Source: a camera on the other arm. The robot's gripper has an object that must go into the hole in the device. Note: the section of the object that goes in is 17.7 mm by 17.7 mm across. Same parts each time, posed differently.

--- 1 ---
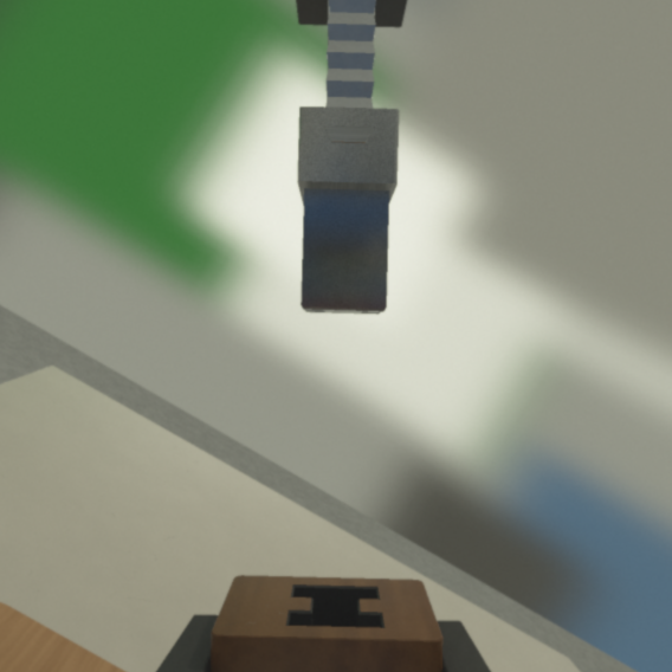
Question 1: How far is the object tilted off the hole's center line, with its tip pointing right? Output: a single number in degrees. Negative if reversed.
0
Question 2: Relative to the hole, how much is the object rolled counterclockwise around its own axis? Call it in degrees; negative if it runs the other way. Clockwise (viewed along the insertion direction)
0
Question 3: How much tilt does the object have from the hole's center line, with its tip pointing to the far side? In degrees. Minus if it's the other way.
0
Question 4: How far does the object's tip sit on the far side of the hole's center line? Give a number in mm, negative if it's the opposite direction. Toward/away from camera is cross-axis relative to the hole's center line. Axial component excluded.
0.0
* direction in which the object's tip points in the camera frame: [-0.03, 1.00, -0.02]
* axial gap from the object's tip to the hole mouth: 64.0 mm

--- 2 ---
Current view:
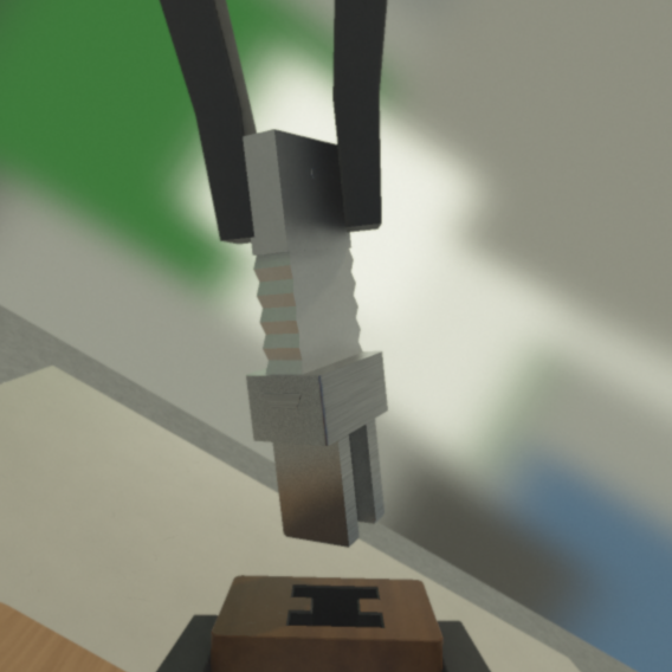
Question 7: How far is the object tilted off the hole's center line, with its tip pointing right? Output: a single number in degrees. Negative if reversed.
7
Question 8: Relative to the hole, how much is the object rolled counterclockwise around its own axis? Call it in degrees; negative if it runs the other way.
-31
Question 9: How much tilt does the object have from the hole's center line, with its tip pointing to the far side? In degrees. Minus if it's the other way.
7
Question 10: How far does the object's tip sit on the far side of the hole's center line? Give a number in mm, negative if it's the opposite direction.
11.6
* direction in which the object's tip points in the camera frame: [0.10, 0.99, 0.10]
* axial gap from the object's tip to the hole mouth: 13.3 mm

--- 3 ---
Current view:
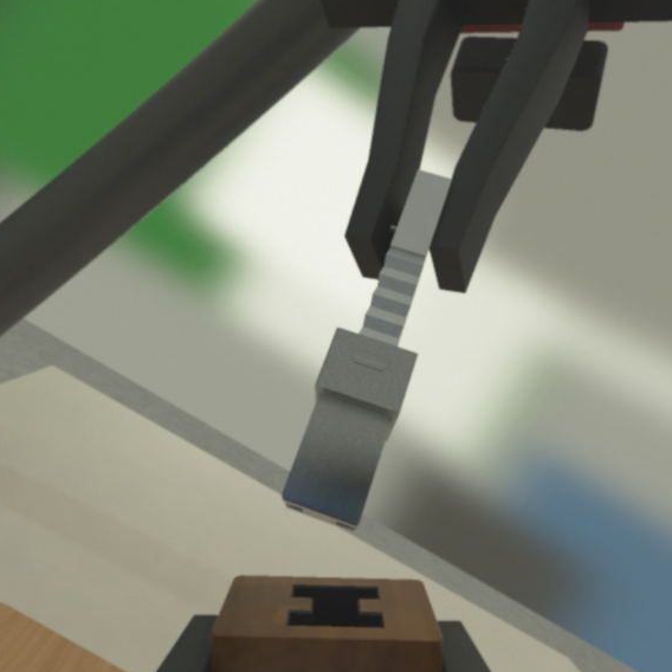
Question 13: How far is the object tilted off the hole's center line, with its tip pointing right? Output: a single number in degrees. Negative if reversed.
-18
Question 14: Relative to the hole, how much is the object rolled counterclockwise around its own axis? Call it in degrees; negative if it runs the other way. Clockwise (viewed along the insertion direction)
-3
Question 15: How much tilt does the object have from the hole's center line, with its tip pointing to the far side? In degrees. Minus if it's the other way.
-22
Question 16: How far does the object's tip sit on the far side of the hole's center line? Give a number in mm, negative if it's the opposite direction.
5.0
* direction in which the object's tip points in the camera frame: [-0.33, 0.87, -0.37]
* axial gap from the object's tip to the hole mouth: 17.5 mm

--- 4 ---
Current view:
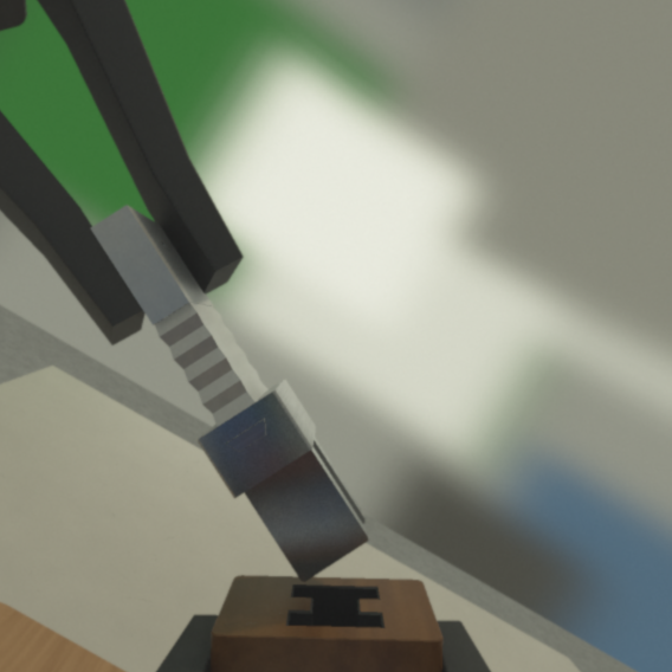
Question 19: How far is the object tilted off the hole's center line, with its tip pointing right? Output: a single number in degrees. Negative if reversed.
34
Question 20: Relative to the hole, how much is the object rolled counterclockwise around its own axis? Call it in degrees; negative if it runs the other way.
0
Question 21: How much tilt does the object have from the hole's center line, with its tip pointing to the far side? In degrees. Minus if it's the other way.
1
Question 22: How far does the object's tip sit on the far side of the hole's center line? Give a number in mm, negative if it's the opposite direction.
10.5
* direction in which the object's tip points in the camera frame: [0.54, 0.84, 0.00]
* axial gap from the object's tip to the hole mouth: 8.7 mm
